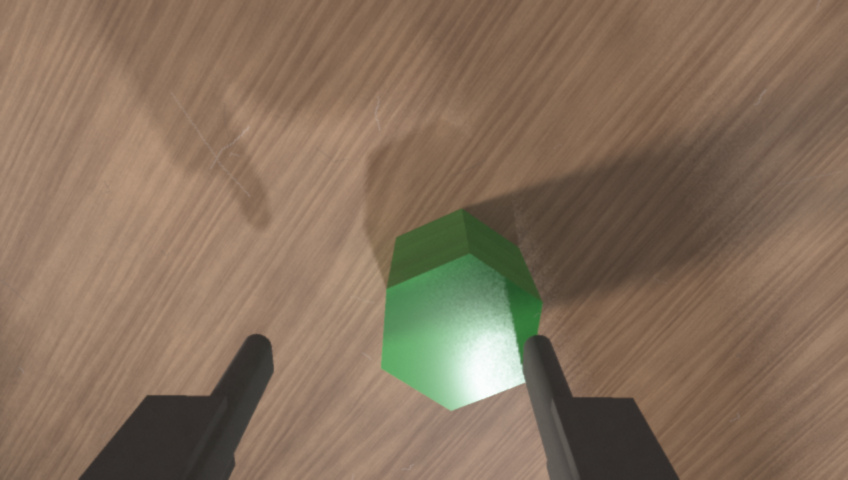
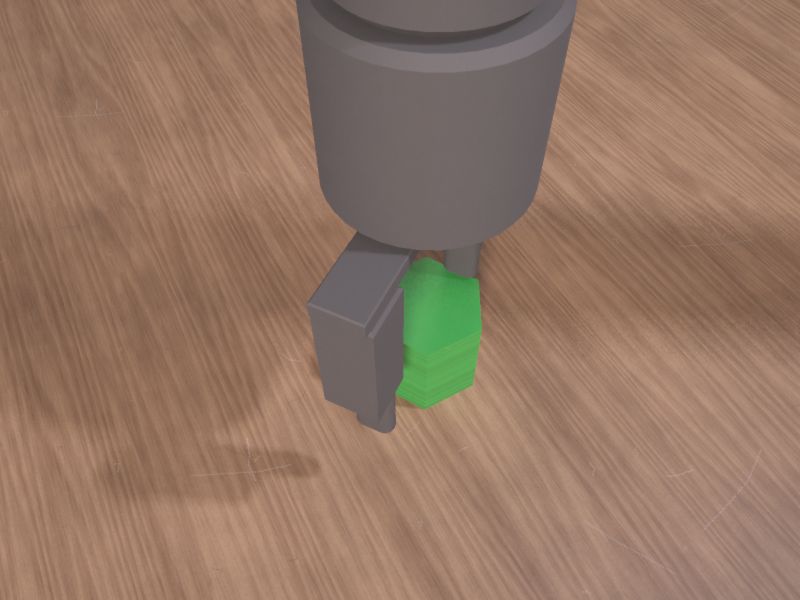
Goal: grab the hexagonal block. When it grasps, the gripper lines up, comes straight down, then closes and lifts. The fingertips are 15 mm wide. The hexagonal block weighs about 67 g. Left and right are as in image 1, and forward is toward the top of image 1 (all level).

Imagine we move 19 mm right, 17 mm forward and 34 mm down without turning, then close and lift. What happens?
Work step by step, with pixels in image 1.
Open fingertips: (352, 256) and (566, 256)
Their height above the table: 12 mm
Way in: clear.
The fingers overlap it by 33 mm from their tips.
Width at the pads: 43 mm
Once gripped, the pads press on it head-on.
Weight: about 67 g
Center of mass: (456, 302), 12 mm horizontally from the middle of where it's gripped
The pads can hold that.
Answer: It's held firmly, and lifts cleanly.

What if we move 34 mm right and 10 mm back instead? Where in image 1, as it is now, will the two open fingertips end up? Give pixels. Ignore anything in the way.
(393, 384) and (637, 385)

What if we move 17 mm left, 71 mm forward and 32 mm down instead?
(226, 90) and (463, 90)
